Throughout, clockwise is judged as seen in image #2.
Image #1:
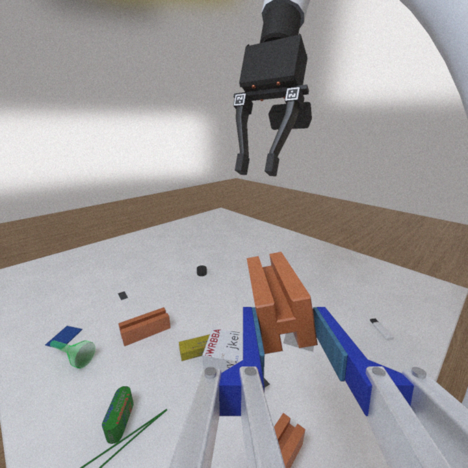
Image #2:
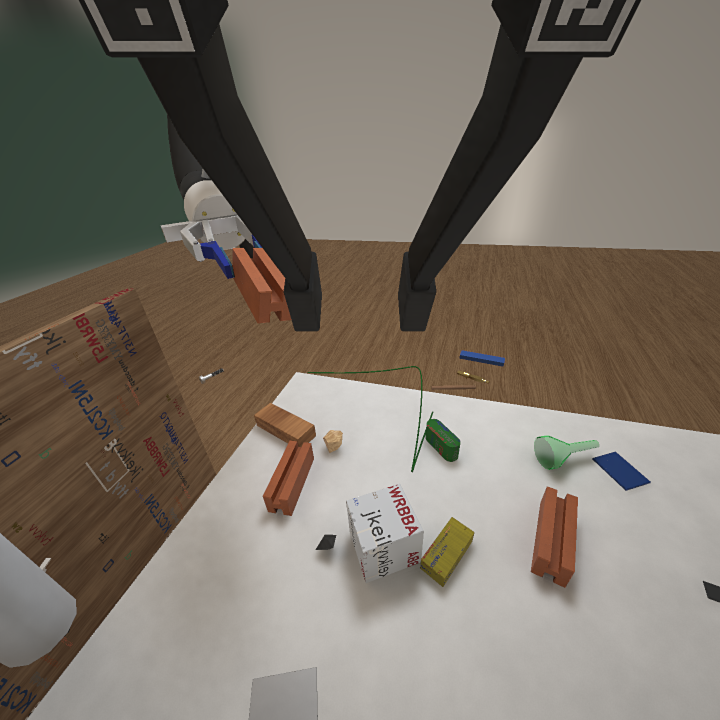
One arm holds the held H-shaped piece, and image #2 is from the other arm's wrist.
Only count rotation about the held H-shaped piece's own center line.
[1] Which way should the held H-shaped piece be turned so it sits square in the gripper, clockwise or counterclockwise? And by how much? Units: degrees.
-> 11° counterclockwise

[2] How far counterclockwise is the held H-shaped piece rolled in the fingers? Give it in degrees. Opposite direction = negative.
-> -11
